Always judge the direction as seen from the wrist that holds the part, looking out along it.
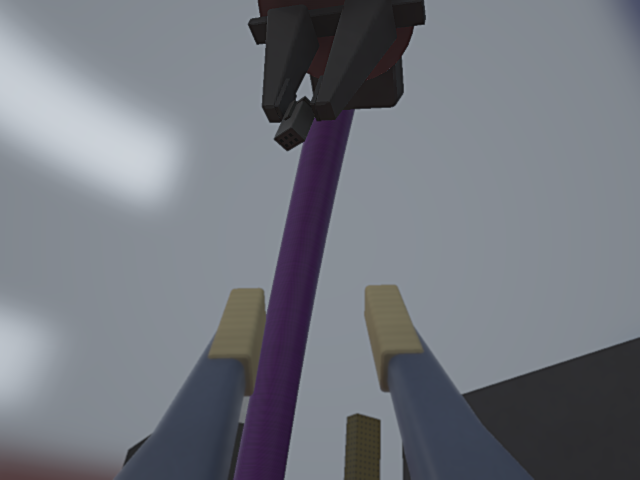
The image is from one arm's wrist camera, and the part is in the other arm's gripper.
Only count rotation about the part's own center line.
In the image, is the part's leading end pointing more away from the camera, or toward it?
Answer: Toward

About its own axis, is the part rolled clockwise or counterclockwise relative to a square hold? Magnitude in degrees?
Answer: 30° clockwise

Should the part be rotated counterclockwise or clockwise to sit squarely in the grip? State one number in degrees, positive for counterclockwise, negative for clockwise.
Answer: 30
